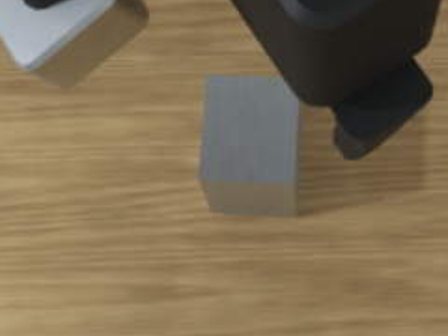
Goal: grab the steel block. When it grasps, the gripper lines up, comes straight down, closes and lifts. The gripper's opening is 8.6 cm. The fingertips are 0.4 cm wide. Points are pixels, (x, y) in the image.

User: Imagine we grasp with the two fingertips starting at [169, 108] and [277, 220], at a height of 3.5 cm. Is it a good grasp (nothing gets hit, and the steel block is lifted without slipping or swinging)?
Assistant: No
